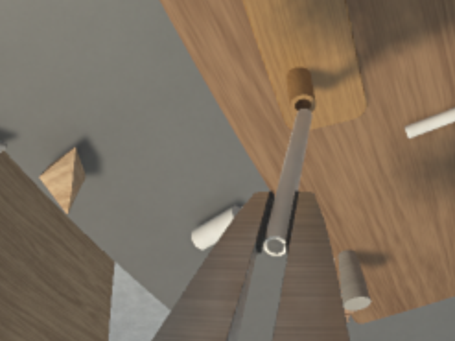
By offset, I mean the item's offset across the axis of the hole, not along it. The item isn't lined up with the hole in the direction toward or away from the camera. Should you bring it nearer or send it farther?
Nearer
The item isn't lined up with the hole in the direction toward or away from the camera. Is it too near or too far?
Too far
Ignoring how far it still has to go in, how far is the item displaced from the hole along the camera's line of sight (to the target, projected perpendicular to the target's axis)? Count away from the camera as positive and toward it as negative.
+3.2 mm
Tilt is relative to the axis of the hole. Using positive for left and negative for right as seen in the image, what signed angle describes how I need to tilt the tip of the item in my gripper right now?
9°
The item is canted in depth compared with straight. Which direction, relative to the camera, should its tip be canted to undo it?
Toward the camera
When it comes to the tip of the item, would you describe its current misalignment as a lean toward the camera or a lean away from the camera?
Away
